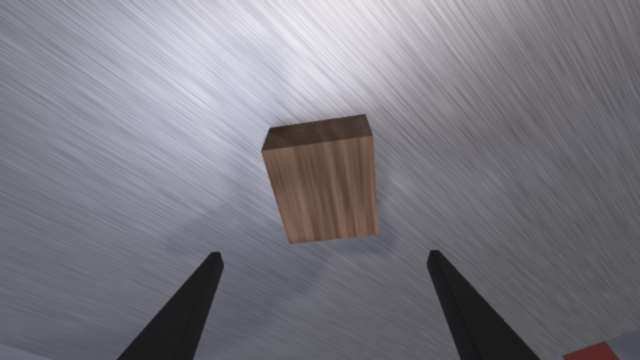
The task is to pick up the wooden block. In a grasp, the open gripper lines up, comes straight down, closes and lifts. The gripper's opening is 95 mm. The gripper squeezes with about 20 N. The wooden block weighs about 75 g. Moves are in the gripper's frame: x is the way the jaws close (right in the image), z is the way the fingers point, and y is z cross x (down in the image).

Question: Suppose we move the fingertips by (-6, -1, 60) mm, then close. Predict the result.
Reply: It's held firmly, and lifts cleanly.

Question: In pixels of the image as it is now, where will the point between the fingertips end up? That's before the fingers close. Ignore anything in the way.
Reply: (313, 182)
